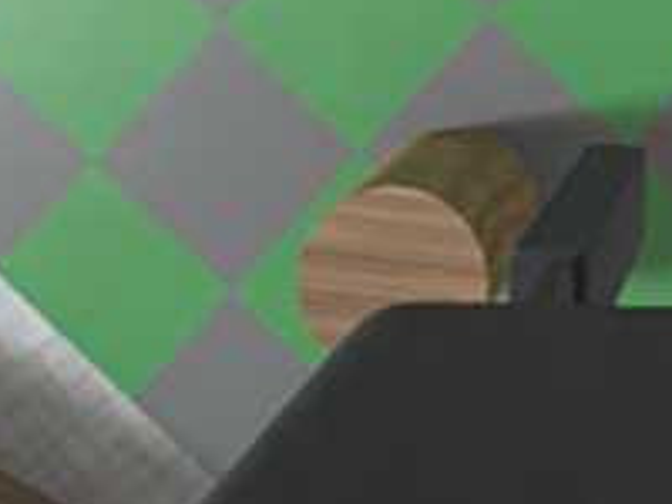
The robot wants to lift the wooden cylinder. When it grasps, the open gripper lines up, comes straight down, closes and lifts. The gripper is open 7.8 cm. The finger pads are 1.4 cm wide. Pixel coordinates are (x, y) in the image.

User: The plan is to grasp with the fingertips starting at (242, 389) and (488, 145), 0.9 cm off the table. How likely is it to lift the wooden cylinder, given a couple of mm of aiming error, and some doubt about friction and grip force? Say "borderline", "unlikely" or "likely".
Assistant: likely
